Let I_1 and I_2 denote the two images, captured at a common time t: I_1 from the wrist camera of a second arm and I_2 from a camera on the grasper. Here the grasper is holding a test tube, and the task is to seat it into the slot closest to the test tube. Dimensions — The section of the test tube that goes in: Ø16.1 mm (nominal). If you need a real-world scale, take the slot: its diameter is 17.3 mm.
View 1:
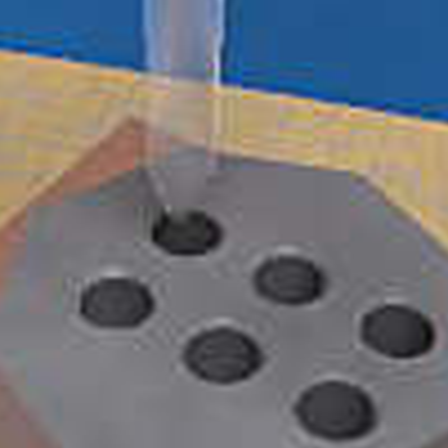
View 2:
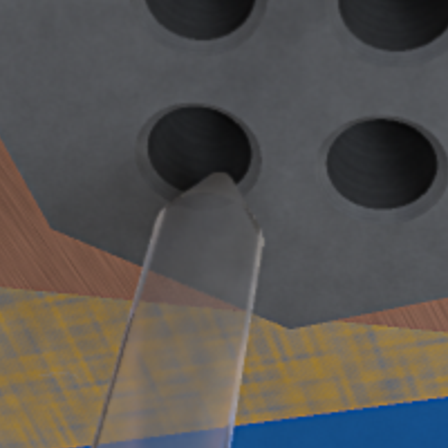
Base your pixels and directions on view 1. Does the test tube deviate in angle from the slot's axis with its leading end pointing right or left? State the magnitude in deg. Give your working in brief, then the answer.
Leading end at [178, 215]
50 mm back along its center line: [183, 41]
If it were straight, that would be at [183, 41]
The difference has a component of 0.0 px left
At about 4.66 px/mm, that's 0.0 / 4.66 = 0.0 mm
Its back end leans asin(0.0 / 50) = 0° that way
=> 0°
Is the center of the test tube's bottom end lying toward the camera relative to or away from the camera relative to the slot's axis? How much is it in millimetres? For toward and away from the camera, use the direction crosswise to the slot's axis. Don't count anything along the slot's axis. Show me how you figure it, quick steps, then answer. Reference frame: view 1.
View 1: leading end at [178, 215], slot at [186, 227]
View 2: leading end at [220, 182], slot at [197, 157]
Let g be the gap along the axis, d the offset away from view 1's camera, and s the offset to the right in view 1
s ≈ -2.0 mm
In view 1 it looks 2.8 mm out along the axis: 0.74 g + 0.67 d = 2.8
In view 2 it looks 4.4 mm across the axis (right is positive): -0.71 d - 0.71 s = 4.4
Solving: g = 7.6 mm, d = -4.2 mm
=> toward, 4.2 mm
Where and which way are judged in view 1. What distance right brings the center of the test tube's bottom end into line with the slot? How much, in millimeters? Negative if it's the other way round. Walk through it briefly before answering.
Leading end at [178, 215], slot at [186, 227]
Gap along the axis ≈ 7.6 mm
Pushed straight in, it lands at [178, 239]
Its miss has a component of 8.1 px left
Scale that way ≈ 4.12 px/mm
Offset = 8.1 / 4.12 = 2.0 mm
=> 2.0
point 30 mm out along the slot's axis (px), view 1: [189, 130]
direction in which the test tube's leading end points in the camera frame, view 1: [-0.08, 0.70, 0.71]
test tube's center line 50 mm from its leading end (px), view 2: [169, 410]
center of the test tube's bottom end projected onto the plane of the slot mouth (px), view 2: [226, 156]
